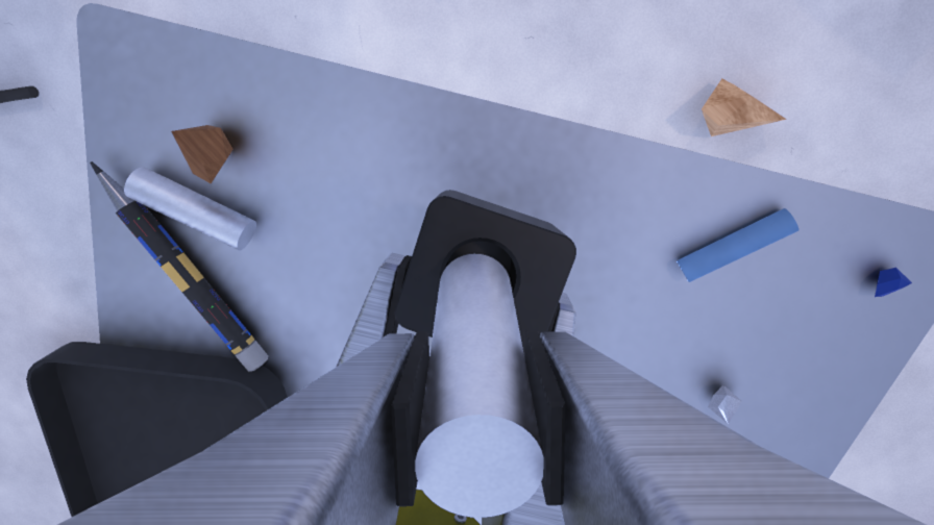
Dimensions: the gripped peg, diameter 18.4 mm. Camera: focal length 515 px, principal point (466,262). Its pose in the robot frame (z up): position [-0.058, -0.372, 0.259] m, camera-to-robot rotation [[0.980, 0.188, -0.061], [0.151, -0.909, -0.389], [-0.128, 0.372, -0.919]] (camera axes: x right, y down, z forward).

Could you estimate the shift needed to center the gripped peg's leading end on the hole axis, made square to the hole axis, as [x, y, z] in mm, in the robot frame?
[1.4, 0.5, -0.2]
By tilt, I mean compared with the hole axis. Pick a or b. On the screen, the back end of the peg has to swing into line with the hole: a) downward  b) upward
b
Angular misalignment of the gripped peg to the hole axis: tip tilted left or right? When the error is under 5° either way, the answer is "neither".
neither
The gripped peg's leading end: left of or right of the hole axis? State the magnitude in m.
Left, 0.0015 m
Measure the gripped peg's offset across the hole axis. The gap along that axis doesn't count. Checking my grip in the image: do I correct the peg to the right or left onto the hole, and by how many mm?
Right, 1.5 mm
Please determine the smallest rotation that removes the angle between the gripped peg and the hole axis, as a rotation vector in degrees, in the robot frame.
[-9, -2, 1]
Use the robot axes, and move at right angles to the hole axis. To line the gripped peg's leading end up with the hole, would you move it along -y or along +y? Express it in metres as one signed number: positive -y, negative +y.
-0.0005
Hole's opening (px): (480,277)
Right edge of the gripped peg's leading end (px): (510,287)
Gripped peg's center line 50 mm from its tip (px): (478,404)
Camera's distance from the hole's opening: 14.4 cm
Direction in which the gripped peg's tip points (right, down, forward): [0.00, -0.35, 0.94]
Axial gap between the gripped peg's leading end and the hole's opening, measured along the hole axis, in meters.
Can't tell exactly when looking along the axis: about 0.0020 to 0.0170 m. A side view would help.
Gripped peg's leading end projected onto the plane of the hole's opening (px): (474,278)
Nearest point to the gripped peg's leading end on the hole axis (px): (480,286)
